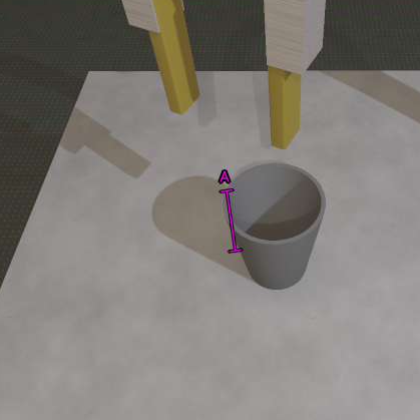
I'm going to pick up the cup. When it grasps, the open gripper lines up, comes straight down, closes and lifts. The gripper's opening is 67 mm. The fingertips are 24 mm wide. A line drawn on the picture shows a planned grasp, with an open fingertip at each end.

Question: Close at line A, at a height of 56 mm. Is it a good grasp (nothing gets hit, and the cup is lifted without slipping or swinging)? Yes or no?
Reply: No
